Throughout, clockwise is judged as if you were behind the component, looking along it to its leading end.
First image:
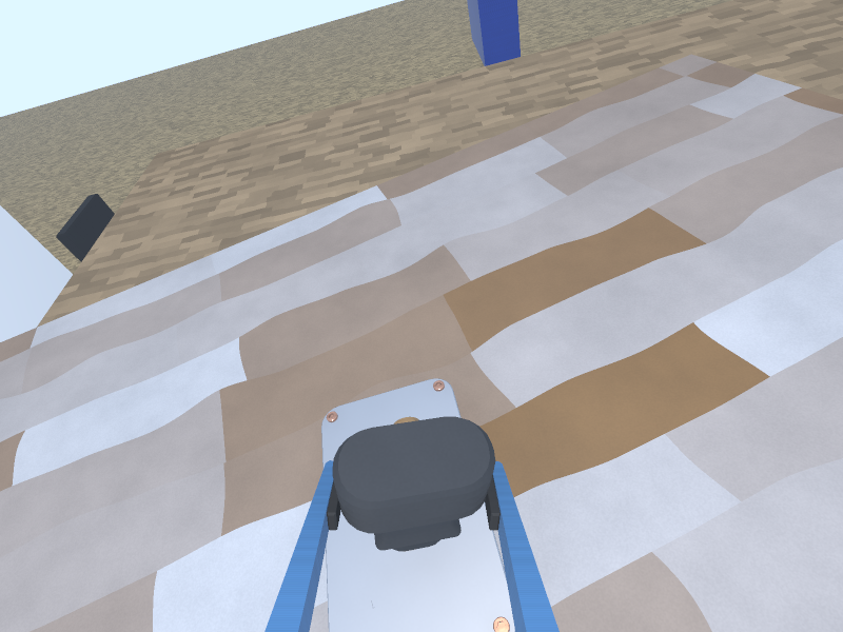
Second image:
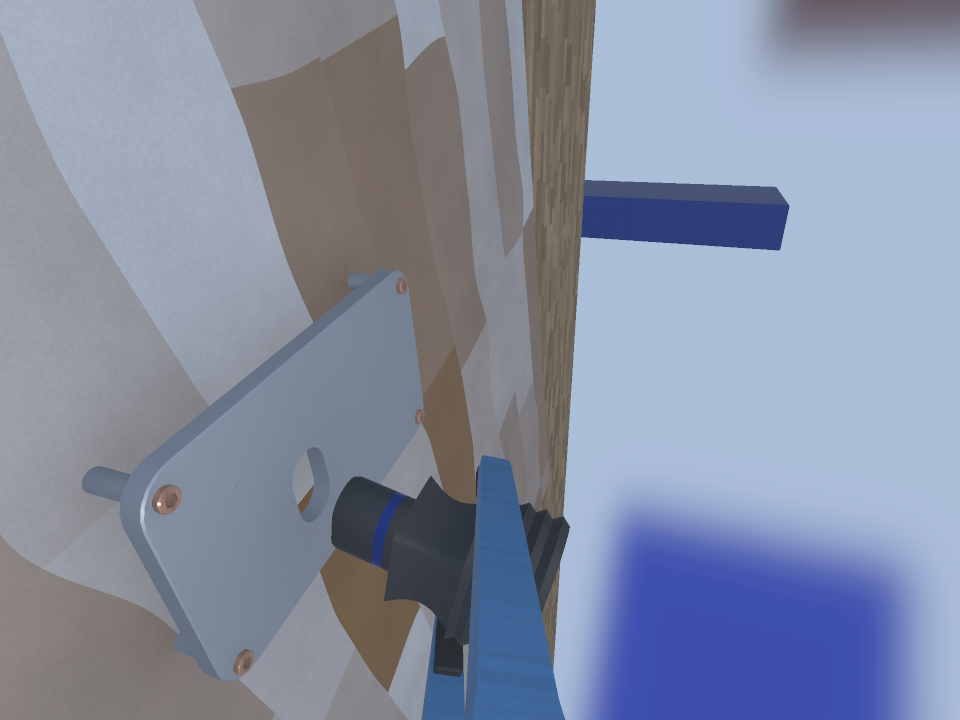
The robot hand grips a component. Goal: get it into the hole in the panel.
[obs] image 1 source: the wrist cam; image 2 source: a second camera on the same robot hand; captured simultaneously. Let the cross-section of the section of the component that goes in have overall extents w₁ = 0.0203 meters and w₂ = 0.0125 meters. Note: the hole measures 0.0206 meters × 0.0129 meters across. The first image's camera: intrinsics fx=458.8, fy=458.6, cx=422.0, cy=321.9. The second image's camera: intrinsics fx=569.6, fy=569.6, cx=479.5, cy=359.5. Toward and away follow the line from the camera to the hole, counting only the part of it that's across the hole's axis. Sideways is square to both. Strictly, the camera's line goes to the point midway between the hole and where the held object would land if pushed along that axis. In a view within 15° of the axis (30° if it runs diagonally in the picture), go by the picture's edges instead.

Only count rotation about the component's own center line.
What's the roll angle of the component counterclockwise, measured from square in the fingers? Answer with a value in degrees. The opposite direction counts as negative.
10
